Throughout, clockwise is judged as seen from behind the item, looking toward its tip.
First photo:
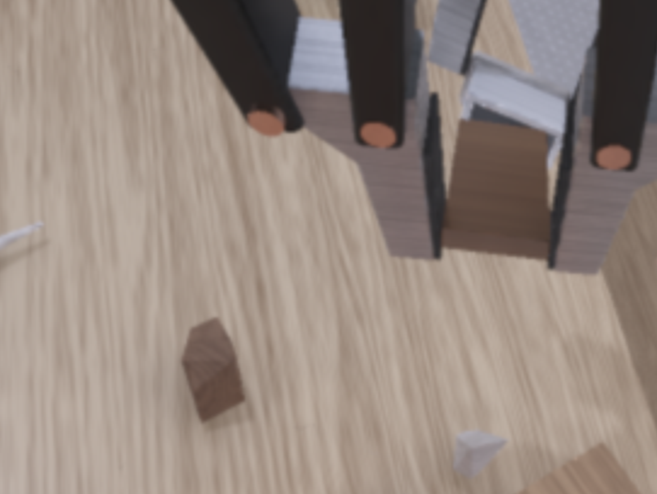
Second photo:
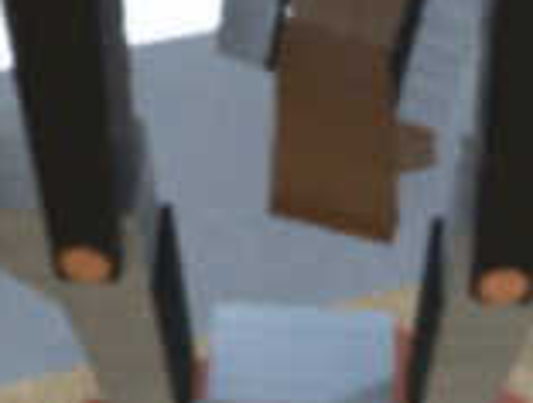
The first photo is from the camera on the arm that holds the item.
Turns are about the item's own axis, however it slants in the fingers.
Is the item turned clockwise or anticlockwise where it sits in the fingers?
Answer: Clockwise
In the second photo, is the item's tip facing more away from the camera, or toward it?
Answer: Toward
